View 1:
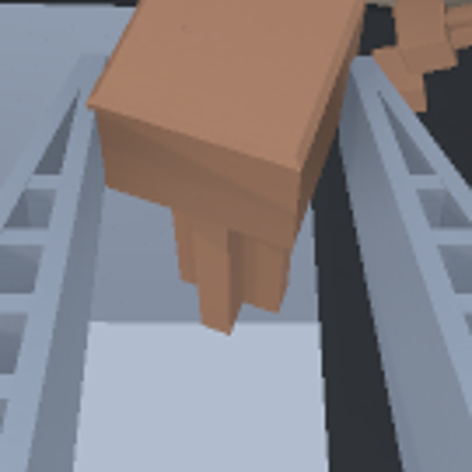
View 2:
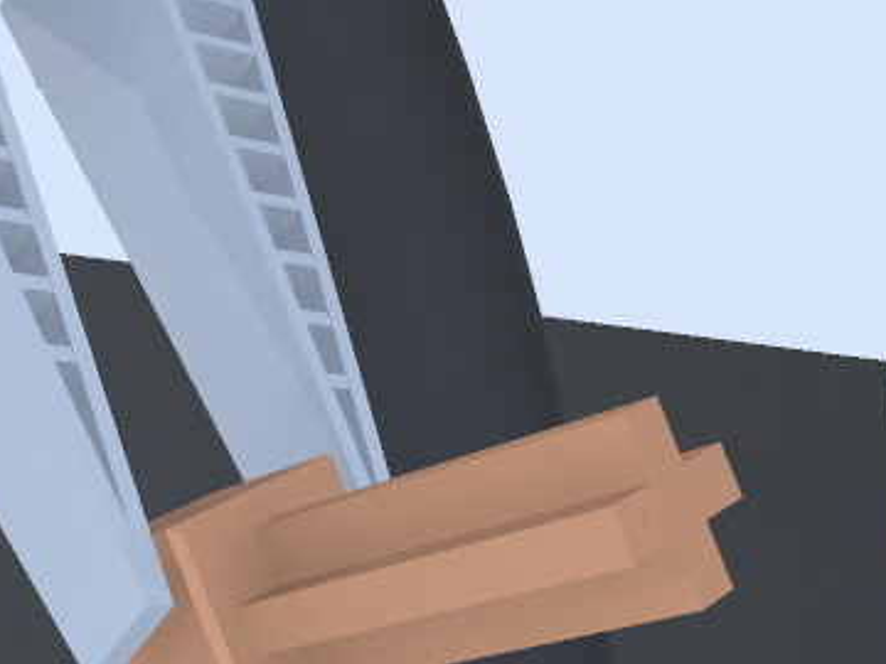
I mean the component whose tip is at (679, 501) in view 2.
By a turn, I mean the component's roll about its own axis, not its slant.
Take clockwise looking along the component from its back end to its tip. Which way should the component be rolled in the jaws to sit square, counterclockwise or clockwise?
Counterclockwise
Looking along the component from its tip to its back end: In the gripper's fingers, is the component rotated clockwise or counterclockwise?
Counterclockwise
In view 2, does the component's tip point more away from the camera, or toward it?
Toward
